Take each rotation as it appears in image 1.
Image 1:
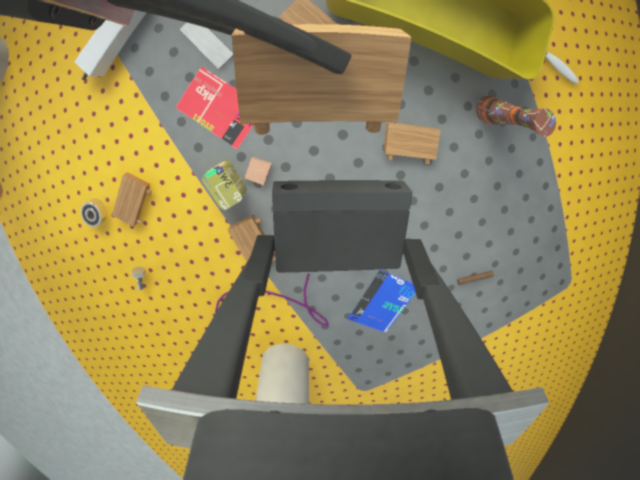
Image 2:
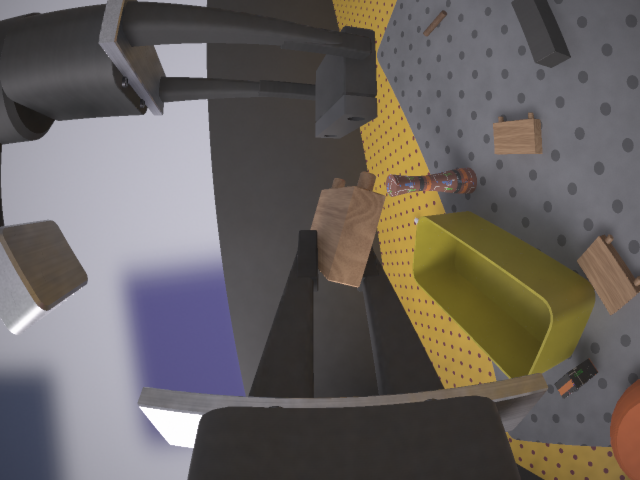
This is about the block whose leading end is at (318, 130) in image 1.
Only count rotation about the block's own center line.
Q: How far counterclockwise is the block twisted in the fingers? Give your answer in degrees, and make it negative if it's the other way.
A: -10
